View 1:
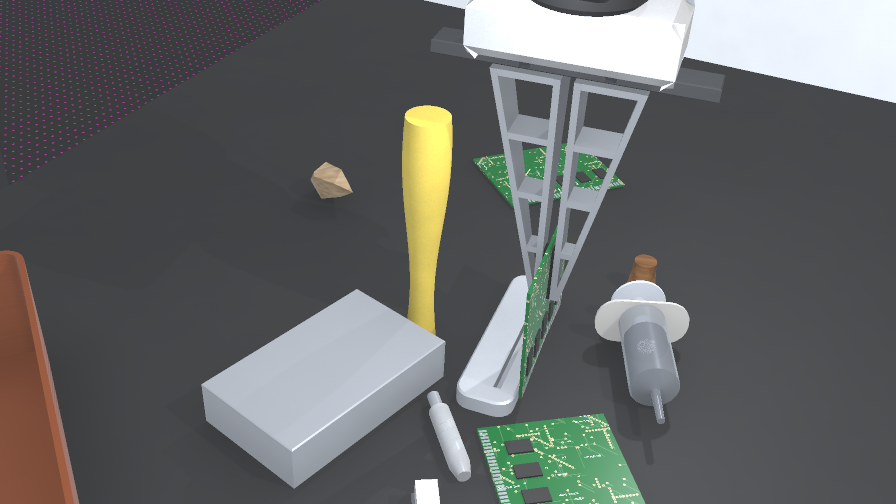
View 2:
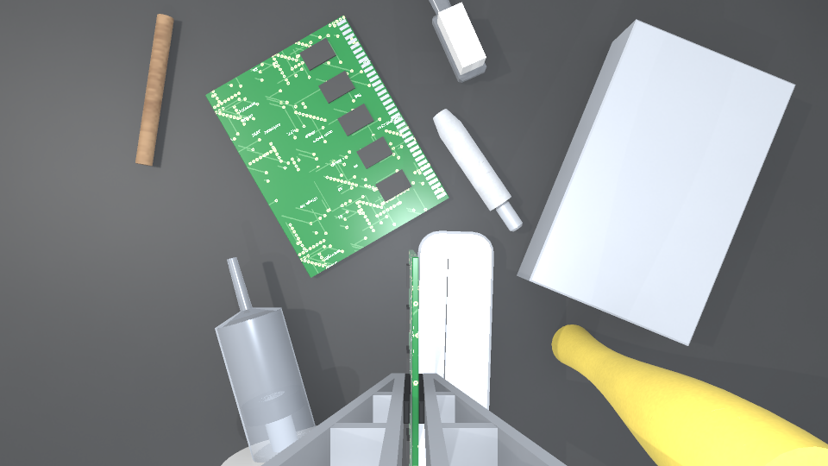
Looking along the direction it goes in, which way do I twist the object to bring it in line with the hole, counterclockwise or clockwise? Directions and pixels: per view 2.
Twist it 2° clockwise.
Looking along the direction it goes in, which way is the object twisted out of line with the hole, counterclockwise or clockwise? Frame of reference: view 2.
It's twisted 2° counterclockwise out of line.
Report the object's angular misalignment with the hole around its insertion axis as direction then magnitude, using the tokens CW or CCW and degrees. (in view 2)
CCW 2
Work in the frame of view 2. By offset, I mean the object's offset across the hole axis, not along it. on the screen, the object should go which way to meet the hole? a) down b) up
a
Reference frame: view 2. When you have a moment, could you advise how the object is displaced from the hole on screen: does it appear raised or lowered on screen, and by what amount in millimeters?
Raised, 4.2 mm
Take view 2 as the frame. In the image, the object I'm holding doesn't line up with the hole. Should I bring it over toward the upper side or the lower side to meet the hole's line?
lower
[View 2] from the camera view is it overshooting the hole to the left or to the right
to the left
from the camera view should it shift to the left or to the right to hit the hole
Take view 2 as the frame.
to the right
